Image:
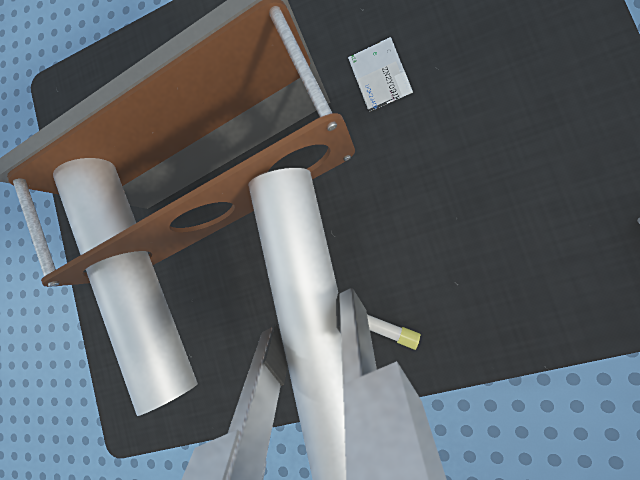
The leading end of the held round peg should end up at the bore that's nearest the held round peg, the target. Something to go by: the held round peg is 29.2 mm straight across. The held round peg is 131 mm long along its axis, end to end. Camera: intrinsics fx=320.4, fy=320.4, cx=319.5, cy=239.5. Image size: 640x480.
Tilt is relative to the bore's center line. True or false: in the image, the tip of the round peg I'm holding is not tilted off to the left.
True
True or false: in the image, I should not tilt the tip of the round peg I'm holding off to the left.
False
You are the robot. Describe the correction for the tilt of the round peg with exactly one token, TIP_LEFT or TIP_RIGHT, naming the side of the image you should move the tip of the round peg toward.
TIP_LEFT
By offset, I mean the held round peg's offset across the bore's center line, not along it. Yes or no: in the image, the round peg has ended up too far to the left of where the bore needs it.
Yes
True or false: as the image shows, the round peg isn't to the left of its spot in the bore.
False
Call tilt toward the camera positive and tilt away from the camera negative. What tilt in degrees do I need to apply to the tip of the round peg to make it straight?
-3°
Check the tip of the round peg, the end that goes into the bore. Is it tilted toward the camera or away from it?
Toward the camera
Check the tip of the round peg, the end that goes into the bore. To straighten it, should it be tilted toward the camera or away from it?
Away from it
